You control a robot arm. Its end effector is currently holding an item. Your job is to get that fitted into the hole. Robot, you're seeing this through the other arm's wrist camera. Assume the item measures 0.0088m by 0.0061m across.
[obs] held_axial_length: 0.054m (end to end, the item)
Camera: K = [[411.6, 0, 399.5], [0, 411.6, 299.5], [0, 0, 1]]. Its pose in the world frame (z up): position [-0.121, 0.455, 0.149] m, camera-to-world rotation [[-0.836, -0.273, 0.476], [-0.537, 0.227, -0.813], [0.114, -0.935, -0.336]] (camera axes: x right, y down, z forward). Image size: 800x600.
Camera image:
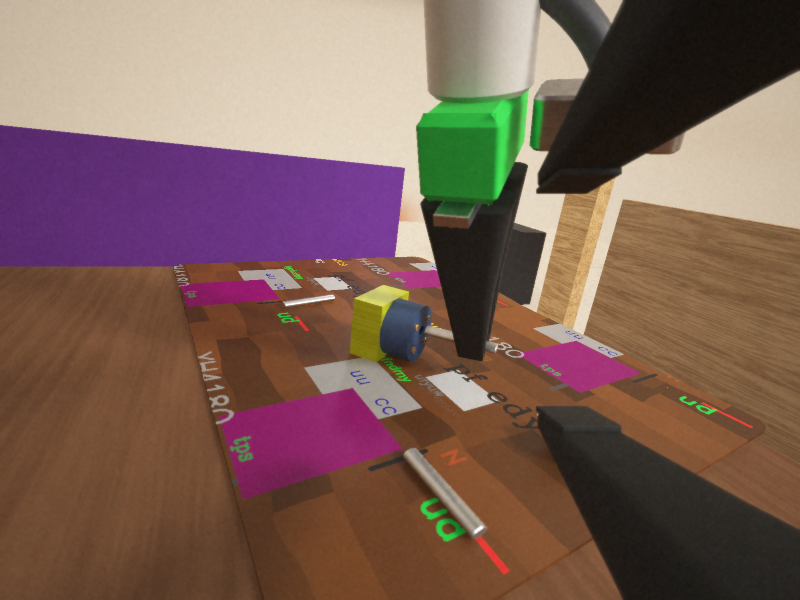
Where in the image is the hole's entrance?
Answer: x=421, y=330
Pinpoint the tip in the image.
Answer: x=425, y=329
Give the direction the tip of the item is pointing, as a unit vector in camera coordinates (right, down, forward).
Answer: [-0.90, -0.23, 0.37]
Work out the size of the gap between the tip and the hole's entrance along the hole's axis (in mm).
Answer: 3.6 mm
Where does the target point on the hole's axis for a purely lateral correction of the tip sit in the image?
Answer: x=425, y=331
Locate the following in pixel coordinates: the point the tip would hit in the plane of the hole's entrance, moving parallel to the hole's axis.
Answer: x=421, y=328
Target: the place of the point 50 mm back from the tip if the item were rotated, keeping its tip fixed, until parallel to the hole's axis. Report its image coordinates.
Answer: x=490, y=349
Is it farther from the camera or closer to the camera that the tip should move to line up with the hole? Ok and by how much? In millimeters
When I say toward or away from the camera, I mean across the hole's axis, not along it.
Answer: Hard to tell from this view: somewhere between 1.0 mm closer and 9.0 mm farther. I'd look again from closer, or from another side.
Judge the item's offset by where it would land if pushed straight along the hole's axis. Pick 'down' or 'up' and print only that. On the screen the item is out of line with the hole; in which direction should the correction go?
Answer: down
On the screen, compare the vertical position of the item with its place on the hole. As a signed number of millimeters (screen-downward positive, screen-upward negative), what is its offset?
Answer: -1.5 mm
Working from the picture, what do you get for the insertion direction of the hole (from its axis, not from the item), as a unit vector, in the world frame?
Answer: [0.99, 0.11, 0.00]
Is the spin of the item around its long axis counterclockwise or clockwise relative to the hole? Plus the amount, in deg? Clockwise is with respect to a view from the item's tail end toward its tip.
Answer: Can't tell exactly from this view: somewhere between 0° and 40° counterclockwise. I'd look again from closer, or from another side.
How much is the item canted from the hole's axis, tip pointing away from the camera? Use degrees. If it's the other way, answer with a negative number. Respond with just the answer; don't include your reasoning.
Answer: -1
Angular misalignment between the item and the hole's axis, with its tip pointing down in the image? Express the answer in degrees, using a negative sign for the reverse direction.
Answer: 1
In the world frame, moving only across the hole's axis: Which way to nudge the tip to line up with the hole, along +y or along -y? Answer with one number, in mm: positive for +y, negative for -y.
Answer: 0.1
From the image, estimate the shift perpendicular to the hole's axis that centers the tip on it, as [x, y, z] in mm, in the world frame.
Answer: [0.0, 0.1, -1.6]
